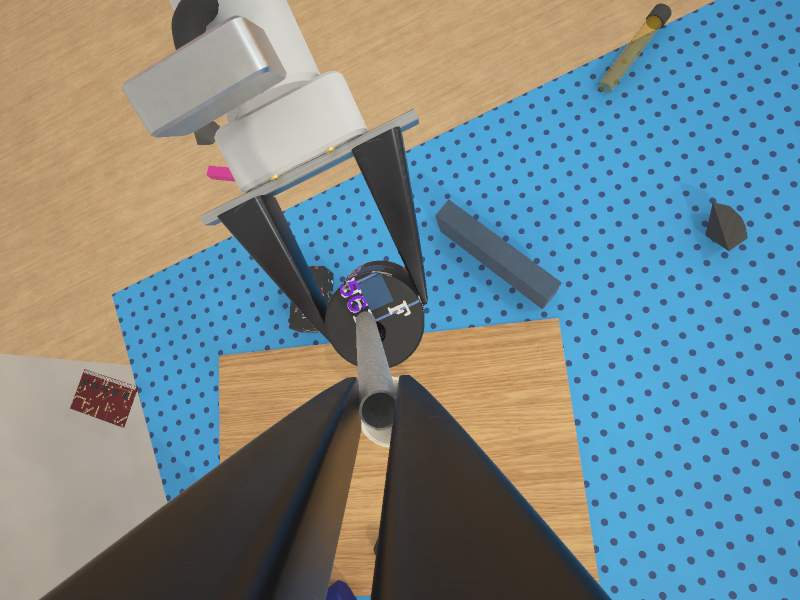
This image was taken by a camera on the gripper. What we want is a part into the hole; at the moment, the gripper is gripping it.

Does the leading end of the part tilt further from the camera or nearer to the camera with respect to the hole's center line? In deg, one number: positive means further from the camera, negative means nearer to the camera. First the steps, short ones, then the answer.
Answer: Leading end at (365, 321)
50 mm back along its center line: (368, 339)
If it were straight, that would be at (353, 351)
The difference has a component of 16.2 px nearer to the camera
At about 2.21 px/mm, that's 16.2 / 2.21 = 7.3 mm
Its tail end leans asin(7.3 / 50) = 8° that way, so its leading end points further from the camera
Answer: +8
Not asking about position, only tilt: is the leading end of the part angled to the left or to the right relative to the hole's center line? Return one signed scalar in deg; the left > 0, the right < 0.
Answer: +5
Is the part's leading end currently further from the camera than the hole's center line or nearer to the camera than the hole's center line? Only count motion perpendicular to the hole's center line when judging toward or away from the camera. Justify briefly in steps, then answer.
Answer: Leading end at (365, 321), hole at (373, 333)
Gap along the axis ≈ 5.8 mm
Pushed straight in, it lands at (366, 318)
Its miss has a component of 11.6 px nearer to the camera
Scale that way ≈ 1.78 px/mm
Offset = 11.6 / 1.78 = 6.5 mm
Answer: Nearer
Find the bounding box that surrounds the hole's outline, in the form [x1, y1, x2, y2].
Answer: [361, 320, 386, 345]
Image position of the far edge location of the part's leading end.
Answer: (362, 330)
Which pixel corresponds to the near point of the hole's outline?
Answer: (377, 321)
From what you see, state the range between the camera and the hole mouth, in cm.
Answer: 27.2 cm
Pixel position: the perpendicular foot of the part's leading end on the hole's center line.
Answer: (372, 336)
